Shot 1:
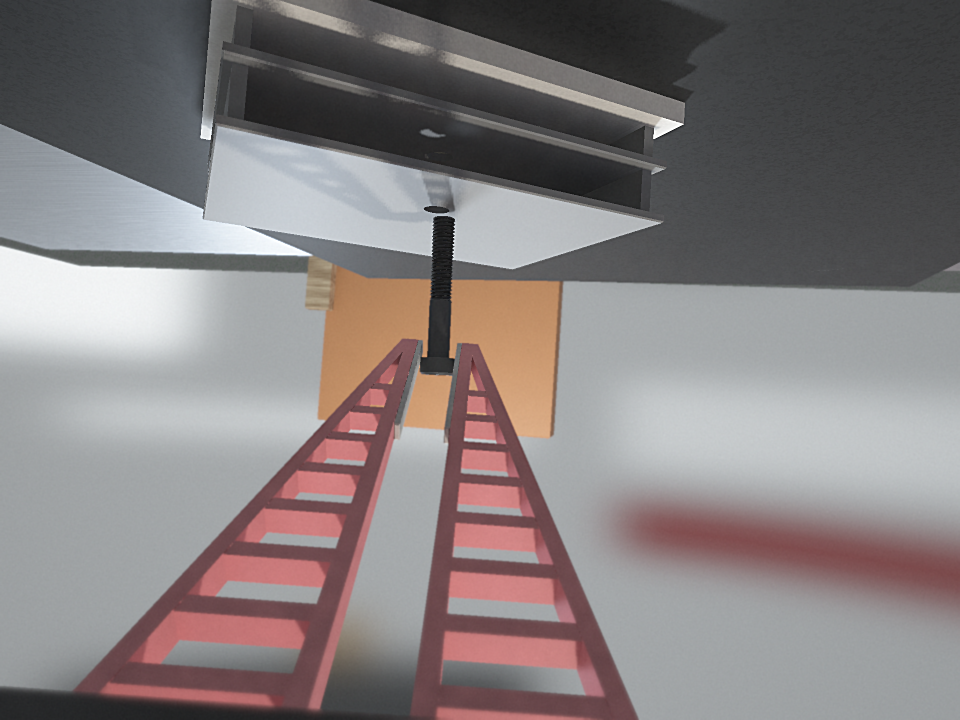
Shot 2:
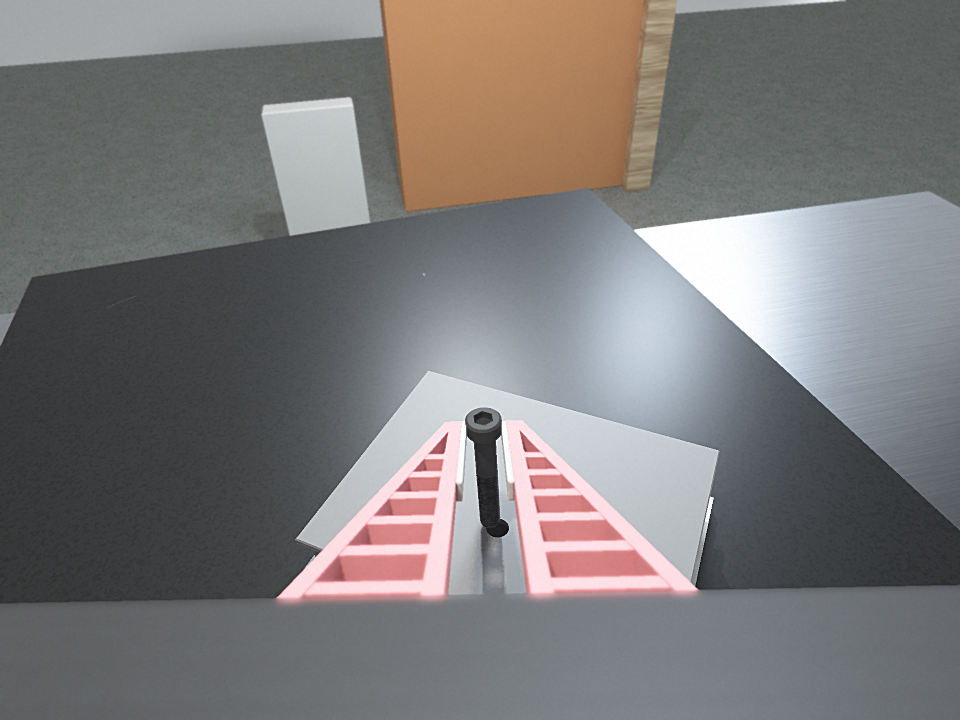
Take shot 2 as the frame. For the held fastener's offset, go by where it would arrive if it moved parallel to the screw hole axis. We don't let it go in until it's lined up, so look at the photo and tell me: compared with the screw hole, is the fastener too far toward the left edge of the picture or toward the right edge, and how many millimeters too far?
Toward the left edge, 2.1 mm
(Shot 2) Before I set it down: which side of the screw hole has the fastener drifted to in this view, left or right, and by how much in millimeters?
Left, 2.1 millimeters
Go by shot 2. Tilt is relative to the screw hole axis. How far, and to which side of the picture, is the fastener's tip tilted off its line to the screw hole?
2° to the right
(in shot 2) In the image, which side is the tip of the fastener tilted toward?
Right
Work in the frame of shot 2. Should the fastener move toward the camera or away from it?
toward
